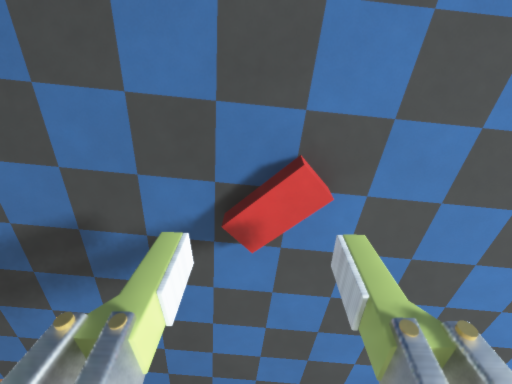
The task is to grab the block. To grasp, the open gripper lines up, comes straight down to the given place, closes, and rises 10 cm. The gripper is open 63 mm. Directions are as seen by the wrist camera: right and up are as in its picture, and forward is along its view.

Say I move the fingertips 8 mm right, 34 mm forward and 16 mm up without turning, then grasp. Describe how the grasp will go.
It's held firmly, and lifts cleanly.
